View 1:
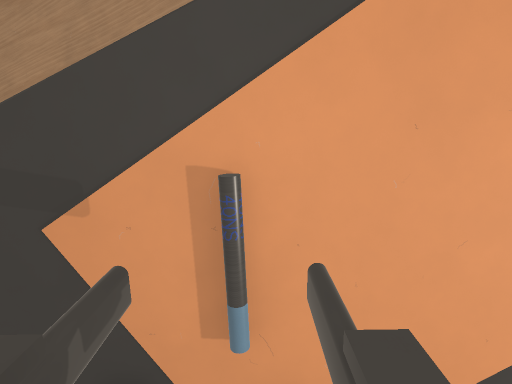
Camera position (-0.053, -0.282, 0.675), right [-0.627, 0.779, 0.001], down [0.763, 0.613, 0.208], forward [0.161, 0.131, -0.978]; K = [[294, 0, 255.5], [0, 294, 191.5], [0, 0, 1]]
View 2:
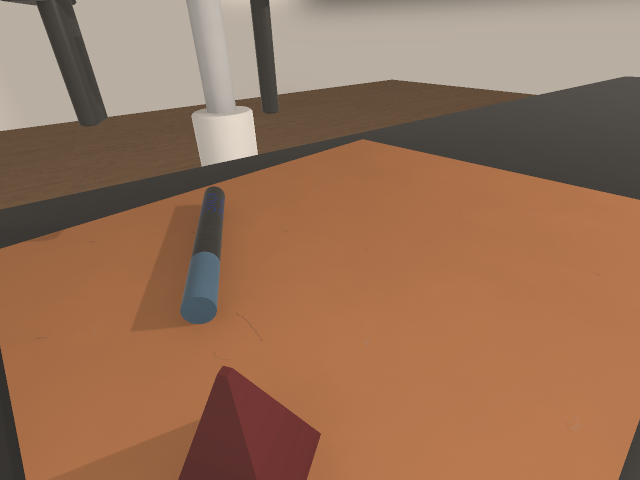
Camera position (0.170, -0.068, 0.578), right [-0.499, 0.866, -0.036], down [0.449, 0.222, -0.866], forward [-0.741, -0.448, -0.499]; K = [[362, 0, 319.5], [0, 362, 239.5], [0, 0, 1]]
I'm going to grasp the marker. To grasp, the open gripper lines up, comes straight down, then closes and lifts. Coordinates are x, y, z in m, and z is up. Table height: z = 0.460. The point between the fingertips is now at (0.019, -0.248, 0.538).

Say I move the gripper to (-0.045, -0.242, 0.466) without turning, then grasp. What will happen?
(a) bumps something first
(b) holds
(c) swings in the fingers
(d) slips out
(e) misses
a

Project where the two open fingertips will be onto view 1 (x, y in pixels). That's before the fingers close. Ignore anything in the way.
(230, 174) and (355, 172)

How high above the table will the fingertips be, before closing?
0.006 m

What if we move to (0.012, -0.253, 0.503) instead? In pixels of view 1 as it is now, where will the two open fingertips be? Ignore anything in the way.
(153, 244) and (298, 241)

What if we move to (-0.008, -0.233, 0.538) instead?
(185, 264) and (364, 261)

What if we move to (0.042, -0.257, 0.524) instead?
(105, 293) and (264, 291)
